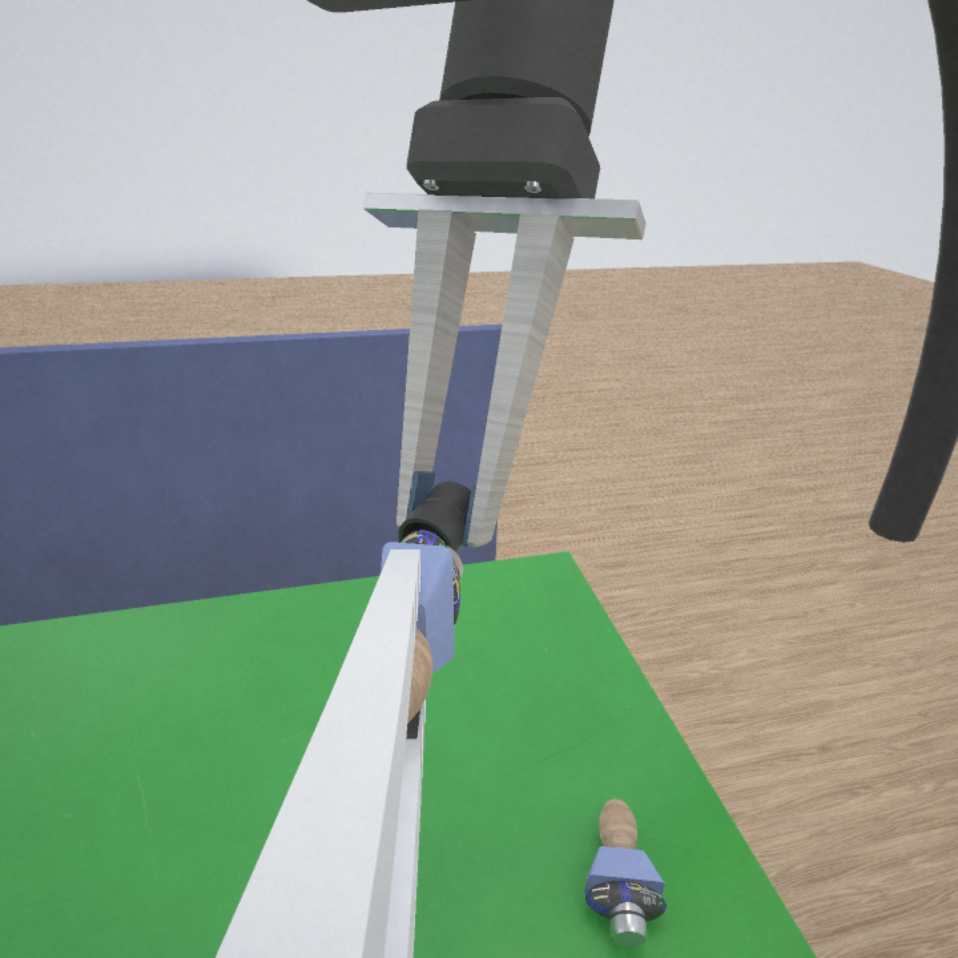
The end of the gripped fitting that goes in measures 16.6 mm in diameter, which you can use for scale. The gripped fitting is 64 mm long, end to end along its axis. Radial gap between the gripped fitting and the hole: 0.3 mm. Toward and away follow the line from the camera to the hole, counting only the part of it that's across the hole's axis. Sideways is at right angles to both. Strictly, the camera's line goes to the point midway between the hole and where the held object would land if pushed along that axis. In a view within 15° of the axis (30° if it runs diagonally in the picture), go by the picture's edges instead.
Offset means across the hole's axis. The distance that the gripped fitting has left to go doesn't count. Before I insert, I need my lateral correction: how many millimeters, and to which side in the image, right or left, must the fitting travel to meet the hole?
6.7 mm, left
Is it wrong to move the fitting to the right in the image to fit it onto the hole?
Yes
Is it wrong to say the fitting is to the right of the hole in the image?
No
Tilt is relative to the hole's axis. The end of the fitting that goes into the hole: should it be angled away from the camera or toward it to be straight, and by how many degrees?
Toward the camera, 17°
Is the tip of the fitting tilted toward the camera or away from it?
away
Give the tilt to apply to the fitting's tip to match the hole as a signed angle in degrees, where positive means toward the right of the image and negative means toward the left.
+7°
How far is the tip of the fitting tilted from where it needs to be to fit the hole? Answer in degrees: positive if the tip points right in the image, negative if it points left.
-7°
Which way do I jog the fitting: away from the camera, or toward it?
away
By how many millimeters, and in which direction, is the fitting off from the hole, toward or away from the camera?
9.8 mm toward the camera
